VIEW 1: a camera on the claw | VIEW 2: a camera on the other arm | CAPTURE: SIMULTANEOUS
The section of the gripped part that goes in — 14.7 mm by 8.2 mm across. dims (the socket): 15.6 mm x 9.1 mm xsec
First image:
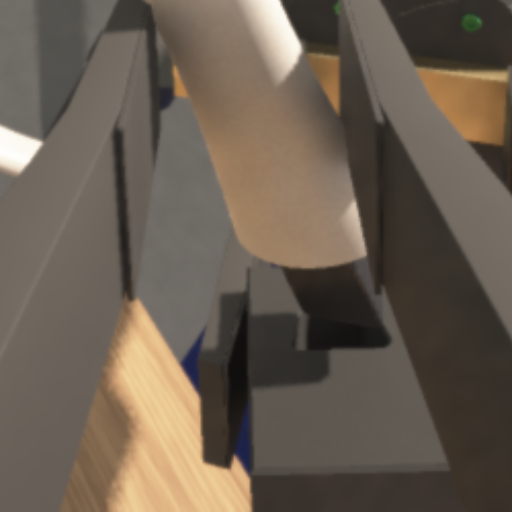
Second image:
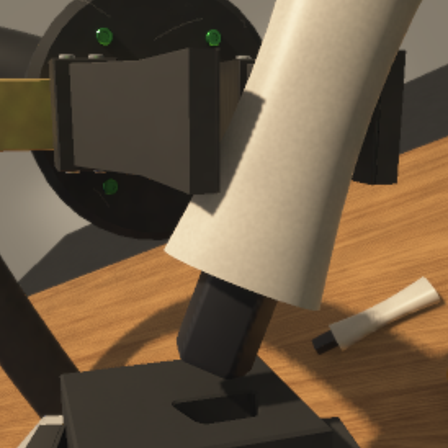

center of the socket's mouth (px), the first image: (338, 321)
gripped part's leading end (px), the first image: (350, 301)
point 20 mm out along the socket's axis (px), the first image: (338, 217)
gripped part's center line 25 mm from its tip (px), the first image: (292, 175)
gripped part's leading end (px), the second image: (207, 365)
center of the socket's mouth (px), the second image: (221, 406)
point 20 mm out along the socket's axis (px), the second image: (221, 297)
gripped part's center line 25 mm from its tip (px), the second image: (257, 233)
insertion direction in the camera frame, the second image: [0.02, 0.97, 0.22]
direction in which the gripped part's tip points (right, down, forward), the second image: [-0.34, 0.93, 0.11]
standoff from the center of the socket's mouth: 6.9 mm
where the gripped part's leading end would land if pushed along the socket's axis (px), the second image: (207, 401)
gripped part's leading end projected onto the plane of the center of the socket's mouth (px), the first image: (350, 337)

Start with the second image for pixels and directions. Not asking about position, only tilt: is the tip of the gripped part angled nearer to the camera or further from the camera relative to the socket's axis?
nearer

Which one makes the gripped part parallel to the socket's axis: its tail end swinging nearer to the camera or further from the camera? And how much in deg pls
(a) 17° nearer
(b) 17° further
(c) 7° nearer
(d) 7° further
c

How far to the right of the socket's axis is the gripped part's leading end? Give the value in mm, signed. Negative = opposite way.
-2.5

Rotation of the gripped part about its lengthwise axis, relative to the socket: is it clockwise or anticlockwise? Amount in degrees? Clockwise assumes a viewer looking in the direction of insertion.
clockwise, 29°

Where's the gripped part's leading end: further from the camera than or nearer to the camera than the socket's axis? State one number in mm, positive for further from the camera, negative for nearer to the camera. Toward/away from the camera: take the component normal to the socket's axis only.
2.2

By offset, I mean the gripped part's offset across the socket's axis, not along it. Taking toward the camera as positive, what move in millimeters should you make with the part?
2.2 mm

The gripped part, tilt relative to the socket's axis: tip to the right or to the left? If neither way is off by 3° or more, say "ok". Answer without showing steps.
left

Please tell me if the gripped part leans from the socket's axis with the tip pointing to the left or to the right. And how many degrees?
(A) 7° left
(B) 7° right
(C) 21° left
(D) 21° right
C
